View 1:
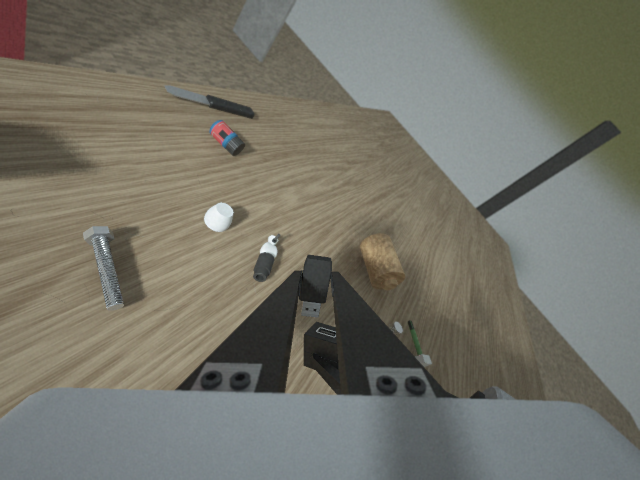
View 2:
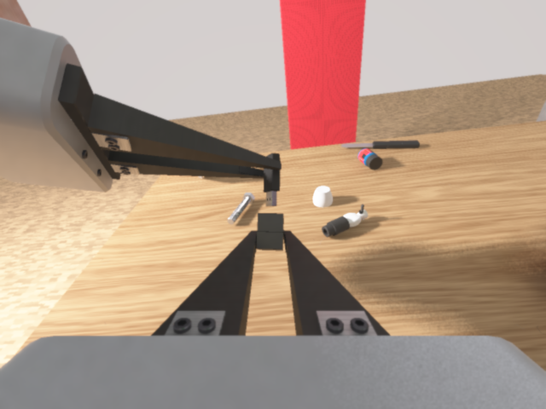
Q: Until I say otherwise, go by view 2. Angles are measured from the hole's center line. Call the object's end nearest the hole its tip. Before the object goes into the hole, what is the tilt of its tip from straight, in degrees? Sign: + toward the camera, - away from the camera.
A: -8°
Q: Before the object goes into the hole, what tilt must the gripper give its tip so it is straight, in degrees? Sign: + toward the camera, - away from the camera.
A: +8°
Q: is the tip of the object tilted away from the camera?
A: yes
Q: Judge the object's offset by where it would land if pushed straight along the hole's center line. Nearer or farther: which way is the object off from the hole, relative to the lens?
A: Farther
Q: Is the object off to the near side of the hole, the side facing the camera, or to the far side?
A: far
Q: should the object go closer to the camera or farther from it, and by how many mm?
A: closer to the camera, 12.7 mm
